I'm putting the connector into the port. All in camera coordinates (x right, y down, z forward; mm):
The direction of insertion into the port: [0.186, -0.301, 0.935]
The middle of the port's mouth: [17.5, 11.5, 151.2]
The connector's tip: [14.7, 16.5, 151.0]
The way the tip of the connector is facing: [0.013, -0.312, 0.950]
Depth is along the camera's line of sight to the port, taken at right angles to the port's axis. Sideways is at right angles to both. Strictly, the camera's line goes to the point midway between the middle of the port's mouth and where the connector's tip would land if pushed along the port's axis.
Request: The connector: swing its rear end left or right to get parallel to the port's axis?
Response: left
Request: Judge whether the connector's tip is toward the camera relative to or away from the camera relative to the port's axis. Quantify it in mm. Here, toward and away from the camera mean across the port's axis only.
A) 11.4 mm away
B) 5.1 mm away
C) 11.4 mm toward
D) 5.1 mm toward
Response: B
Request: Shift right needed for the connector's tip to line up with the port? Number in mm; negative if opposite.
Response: +1.6
